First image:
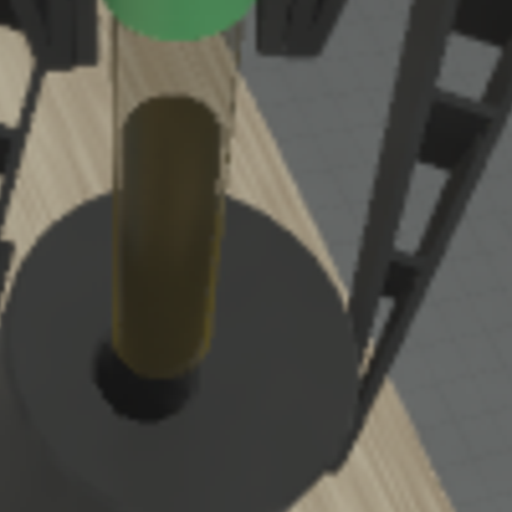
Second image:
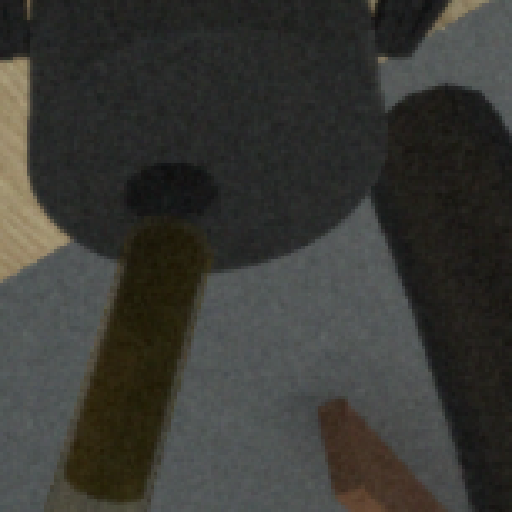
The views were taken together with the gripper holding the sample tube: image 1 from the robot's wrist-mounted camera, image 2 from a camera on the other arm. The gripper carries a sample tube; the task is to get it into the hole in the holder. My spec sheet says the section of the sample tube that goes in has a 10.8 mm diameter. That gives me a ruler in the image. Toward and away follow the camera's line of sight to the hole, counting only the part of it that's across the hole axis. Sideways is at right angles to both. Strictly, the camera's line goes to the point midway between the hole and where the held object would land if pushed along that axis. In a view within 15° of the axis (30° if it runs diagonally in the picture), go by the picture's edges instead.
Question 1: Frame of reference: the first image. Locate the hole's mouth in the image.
(145, 371)
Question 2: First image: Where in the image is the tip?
(161, 339)
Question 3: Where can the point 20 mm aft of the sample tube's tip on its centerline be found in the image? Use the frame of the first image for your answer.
(167, 228)
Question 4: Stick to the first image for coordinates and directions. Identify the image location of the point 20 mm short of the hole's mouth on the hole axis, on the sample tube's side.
(194, 287)
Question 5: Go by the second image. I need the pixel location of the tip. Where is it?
(171, 242)
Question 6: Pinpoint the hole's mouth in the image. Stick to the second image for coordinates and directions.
(170, 197)
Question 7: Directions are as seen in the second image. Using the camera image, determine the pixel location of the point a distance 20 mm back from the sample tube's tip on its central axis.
(132, 379)
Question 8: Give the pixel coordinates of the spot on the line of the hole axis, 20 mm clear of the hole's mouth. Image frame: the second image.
(175, 335)
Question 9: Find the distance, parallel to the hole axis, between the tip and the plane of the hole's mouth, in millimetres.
7 mm
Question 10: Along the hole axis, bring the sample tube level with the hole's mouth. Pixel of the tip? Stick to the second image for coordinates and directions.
(169, 195)
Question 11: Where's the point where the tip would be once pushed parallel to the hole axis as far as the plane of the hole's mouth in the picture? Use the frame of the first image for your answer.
(145, 367)
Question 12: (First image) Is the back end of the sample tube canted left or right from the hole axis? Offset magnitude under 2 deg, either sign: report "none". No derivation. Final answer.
left
